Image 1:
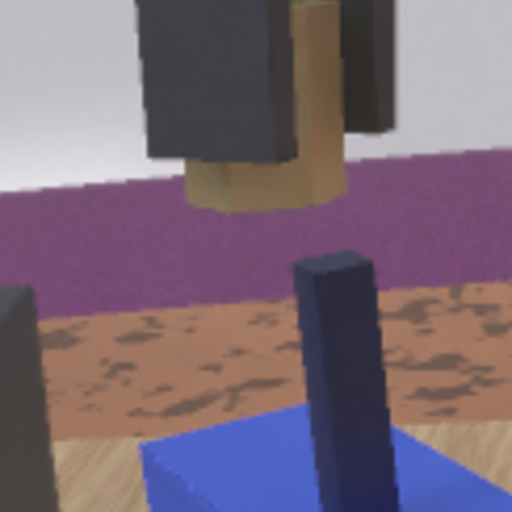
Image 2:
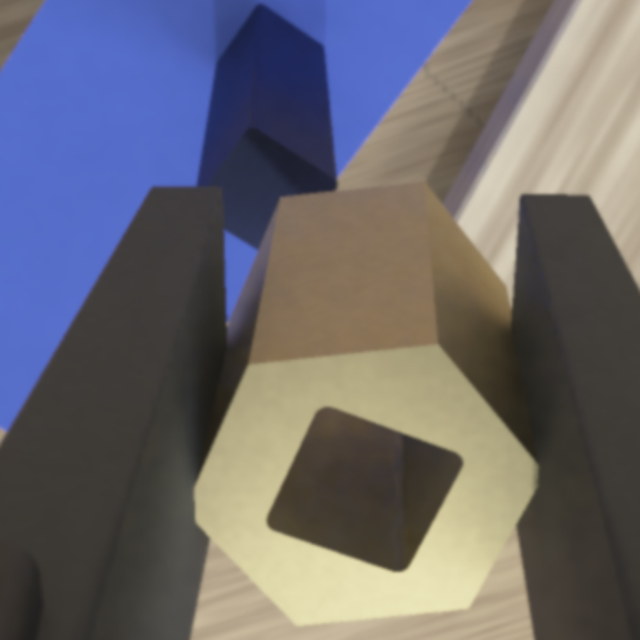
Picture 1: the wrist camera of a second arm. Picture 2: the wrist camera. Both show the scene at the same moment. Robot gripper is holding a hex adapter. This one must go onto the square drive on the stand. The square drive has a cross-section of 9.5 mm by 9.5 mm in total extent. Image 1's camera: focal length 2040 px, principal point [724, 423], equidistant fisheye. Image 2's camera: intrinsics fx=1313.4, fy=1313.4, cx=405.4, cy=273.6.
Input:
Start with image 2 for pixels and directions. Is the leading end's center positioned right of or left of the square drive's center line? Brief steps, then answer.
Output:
Leading end at [368, 299], square drive at [265, 196]
Gap along the axis ≈ 11.2 mm
Pushed straight on, it lands at [360, 242]
Its miss has a component of 93.0 px right
Scale that way ≈ 11.33 px/mm
Offset = 93.0 / 11.33 = 8.2 mm
Answer: right
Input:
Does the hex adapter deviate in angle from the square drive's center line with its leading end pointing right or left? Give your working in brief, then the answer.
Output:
Leading end at [368, 299]
20 mm back along its center line: [365, 427]
If it were straight, that would be at [384, 433]
The difference has a component of 19.1 px left
At about 14.68 px/mm, that's 19.1 / 14.68 = 1.3 mm
Its tail end leans asin(1.3 / 20) = 4° that way, so its leading end points right
Answer: right
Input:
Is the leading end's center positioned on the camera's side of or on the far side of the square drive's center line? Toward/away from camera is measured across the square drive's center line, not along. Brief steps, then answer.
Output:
Image 2: leading end at [368, 299], square drive at [265, 196]
Image 1: leading end at [266, 199], square drive at [332, 261]
Let g be the gap along the axis, d the offset away from image 2's camera, and s the offset to the right in image 2
s ≈ 8.2 mm
In image 2 it looks 8.1 mm out along the axis: 0.38 g + 0.92 d - 0.09 s = 8.1
In image 1 it looks 9.8 mm out along the axis: 0.97 g + 0.12 d - 0.21 s = 9.8
Solving: g = 11.3 mm, d = 5.0 mm
Answer: far side
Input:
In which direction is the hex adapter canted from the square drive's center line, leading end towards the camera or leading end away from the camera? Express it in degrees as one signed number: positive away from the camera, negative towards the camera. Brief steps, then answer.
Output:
If it were straight, the hex adapter would be seen about 27° from end-on
It's seen about 26° from end-on
Its tail end leans 27 - 26 = 1° towards the camera, so its leading end points away from the camera
Answer: 1
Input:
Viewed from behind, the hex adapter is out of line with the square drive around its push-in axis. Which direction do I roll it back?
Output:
Clockwise
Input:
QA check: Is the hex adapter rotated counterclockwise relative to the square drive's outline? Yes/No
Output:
Yes
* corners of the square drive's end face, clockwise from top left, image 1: [289, 261], [348, 249], [375, 261], [315, 274]
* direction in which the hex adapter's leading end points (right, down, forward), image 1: [0.00, 0.96, 0.29]
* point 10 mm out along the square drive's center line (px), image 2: [263, 243]
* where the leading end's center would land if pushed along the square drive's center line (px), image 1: [275, 275]
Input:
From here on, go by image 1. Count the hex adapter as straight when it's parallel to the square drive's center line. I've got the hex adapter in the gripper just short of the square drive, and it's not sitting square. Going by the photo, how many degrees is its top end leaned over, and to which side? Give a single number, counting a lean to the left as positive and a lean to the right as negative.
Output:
-3°
